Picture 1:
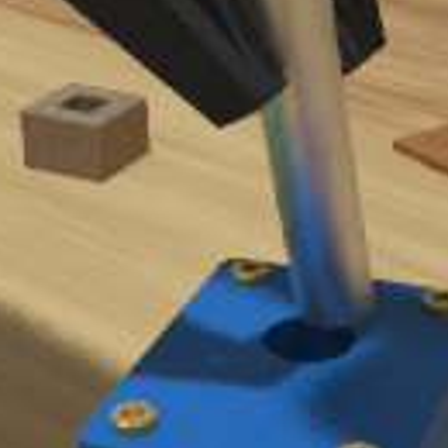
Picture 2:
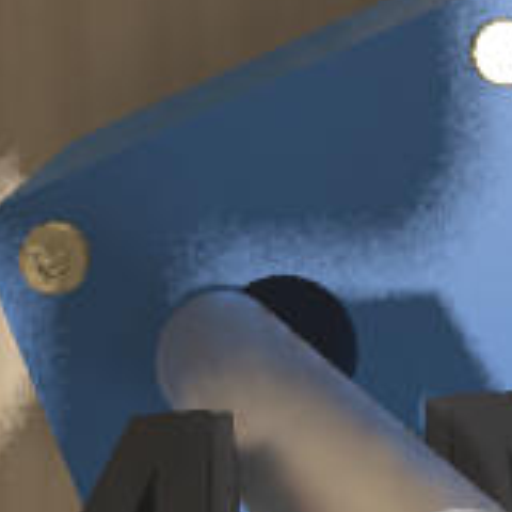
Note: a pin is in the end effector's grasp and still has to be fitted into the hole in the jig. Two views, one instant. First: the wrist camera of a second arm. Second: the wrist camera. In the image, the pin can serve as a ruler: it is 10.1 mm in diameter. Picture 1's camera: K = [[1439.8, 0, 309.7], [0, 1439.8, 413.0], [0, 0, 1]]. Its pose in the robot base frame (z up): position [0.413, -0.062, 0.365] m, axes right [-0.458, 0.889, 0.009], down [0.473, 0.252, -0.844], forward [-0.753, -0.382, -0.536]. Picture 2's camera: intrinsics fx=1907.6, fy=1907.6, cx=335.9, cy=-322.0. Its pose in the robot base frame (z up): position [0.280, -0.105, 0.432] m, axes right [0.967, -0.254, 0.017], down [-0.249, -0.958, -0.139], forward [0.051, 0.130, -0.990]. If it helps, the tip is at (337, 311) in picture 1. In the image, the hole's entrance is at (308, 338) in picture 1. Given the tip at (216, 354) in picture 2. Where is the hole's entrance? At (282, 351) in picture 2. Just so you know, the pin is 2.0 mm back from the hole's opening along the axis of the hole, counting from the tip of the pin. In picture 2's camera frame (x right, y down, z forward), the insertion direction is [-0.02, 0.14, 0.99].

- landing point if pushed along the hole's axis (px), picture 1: (336, 325)
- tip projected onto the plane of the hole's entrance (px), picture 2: (217, 349)
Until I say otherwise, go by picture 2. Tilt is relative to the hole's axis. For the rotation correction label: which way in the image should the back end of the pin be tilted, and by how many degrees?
Left, 13°
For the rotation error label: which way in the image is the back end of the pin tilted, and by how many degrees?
Right, 13°
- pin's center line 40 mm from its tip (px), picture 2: (344, 493)
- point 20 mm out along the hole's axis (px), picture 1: (310, 194)
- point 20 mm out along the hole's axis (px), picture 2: (279, 412)
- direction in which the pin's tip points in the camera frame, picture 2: [-0.25, 0.14, 0.96]
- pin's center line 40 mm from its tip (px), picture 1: (290, 31)
